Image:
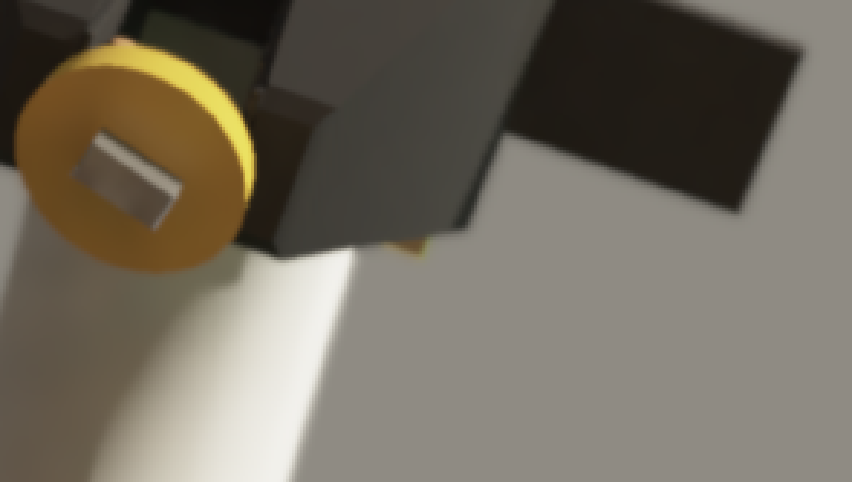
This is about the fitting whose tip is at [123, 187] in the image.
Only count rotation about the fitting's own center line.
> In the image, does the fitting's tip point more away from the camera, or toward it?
Toward
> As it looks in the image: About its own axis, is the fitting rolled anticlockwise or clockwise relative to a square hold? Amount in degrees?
Clockwise, 15°
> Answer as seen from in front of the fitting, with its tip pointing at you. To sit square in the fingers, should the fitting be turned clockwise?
No
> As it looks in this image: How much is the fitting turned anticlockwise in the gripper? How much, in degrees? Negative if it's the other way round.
-15
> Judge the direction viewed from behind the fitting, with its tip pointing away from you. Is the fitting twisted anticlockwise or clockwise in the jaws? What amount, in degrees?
Anticlockwise, 15°
